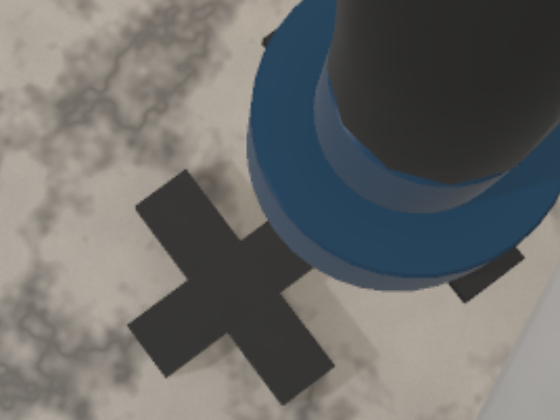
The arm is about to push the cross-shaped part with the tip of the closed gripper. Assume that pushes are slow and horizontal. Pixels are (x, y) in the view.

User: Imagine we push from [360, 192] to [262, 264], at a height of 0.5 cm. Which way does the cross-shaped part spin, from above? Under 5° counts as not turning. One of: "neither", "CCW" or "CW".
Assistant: neither
